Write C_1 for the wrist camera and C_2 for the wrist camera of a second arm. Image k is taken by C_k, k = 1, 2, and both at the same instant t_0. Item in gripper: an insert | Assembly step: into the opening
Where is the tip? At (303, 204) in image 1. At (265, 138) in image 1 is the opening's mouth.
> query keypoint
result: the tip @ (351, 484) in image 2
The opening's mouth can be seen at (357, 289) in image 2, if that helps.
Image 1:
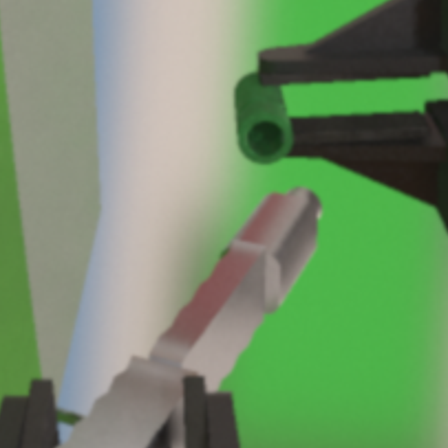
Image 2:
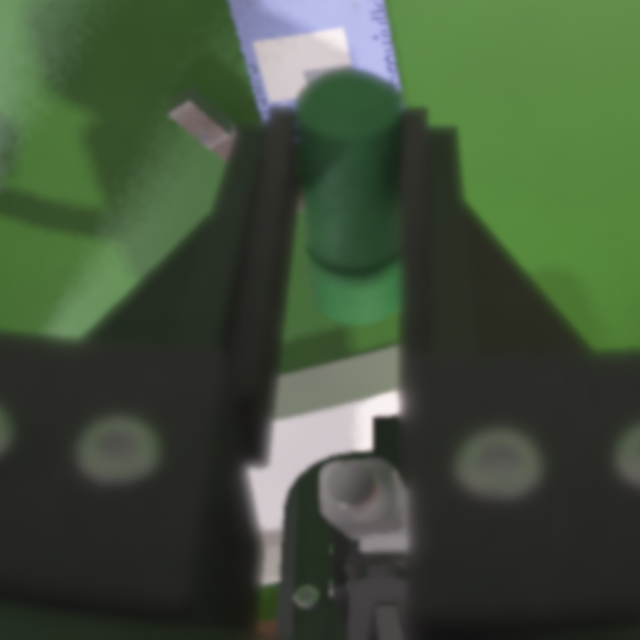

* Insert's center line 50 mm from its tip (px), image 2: (394, 532)
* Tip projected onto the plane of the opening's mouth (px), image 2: (339, 316)

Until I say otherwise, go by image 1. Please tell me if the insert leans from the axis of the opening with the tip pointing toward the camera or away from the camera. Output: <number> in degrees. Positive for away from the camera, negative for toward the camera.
-1
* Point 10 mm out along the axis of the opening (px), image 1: (268, 162)
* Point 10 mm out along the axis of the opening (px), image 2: (360, 355)
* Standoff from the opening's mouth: 29 mm

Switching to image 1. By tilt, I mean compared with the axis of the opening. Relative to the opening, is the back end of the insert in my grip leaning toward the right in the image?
No

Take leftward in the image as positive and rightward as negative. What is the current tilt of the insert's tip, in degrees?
-24°

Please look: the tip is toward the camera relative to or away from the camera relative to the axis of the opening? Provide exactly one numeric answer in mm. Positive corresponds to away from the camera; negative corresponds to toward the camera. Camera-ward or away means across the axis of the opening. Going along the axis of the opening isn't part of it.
-1
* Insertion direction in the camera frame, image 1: [0.04, -0.29, 0.96]
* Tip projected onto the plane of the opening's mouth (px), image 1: (286, 128)

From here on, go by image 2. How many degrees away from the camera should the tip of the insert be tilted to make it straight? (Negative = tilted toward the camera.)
23°

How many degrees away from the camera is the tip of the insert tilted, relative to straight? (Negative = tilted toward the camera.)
-23°
